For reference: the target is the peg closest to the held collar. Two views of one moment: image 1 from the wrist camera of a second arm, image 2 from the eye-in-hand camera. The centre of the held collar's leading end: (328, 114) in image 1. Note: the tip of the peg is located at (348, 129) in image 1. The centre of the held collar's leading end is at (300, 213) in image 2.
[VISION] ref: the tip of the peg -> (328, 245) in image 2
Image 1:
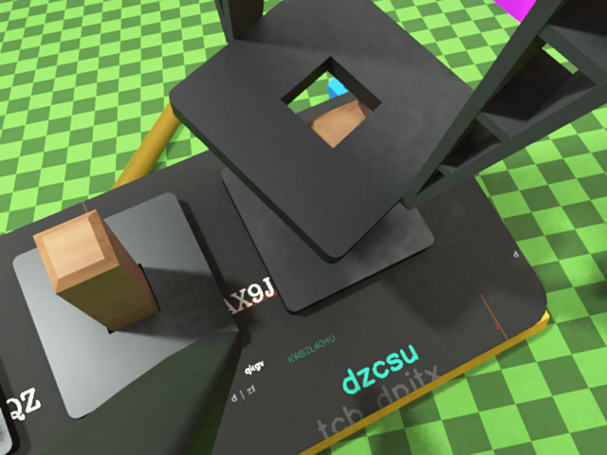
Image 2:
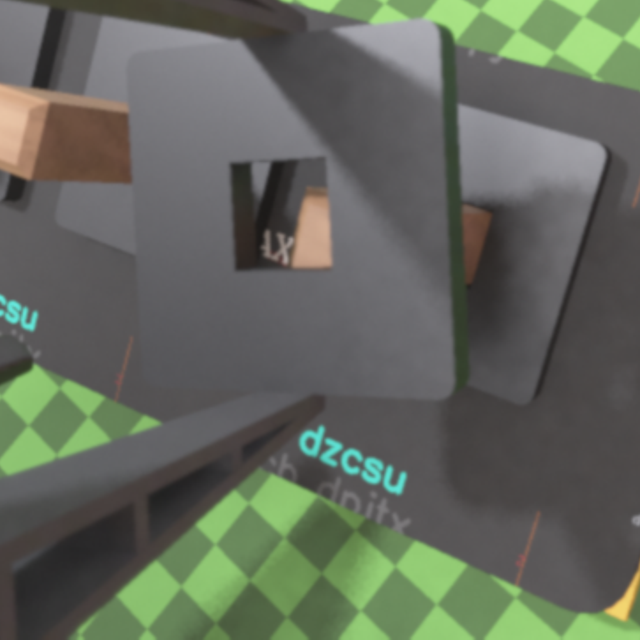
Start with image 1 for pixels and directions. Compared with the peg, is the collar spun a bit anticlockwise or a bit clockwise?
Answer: anticlockwise
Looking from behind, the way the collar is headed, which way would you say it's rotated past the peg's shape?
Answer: Counterclockwise.
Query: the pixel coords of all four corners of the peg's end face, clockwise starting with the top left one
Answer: (320, 119), (357, 104), (377, 138), (340, 155)
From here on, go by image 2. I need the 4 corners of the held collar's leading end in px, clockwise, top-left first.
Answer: (150, 57), (455, 22), (471, 391), (167, 378)
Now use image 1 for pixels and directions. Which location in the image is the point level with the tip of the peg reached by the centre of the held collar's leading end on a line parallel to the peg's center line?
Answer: (326, 122)
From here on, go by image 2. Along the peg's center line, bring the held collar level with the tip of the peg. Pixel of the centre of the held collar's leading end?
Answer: (312, 213)
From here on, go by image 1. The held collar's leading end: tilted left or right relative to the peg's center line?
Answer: Left
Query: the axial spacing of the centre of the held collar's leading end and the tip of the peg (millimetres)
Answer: 4 mm
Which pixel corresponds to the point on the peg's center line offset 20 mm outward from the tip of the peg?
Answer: (362, 80)
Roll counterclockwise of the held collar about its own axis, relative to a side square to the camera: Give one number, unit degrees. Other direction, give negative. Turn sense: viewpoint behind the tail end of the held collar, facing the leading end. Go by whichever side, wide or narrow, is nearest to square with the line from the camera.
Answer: -30.5
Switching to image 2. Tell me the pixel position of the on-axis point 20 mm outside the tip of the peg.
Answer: (260, 249)
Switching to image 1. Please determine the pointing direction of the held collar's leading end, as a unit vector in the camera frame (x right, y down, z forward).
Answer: [-0.08, 0.28, 0.96]
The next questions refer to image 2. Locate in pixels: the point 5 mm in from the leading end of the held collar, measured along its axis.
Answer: (283, 214)
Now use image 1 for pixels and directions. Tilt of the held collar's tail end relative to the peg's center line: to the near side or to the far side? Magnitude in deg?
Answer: Near side, 2.0 deg
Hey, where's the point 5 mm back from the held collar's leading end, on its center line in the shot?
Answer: (331, 103)
